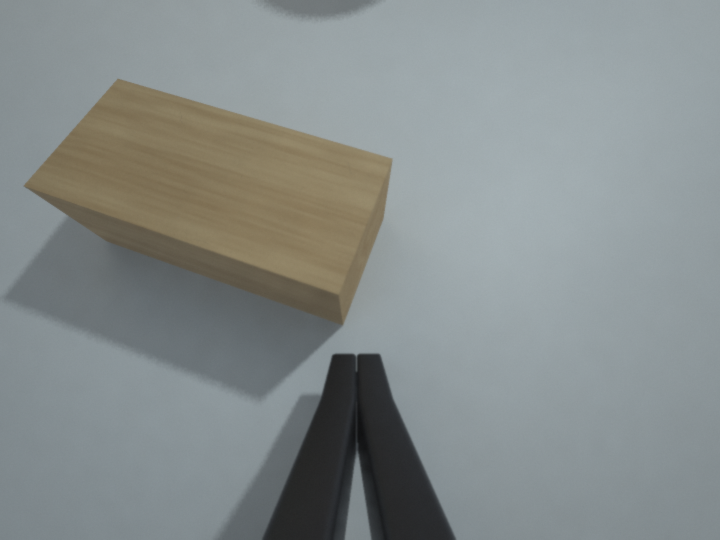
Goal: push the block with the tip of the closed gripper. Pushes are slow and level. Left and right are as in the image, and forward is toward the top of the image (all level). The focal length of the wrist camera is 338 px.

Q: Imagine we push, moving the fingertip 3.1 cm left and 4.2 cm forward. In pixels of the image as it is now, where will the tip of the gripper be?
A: [279, 270]

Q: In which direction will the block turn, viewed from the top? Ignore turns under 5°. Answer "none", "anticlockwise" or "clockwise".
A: anticlockwise
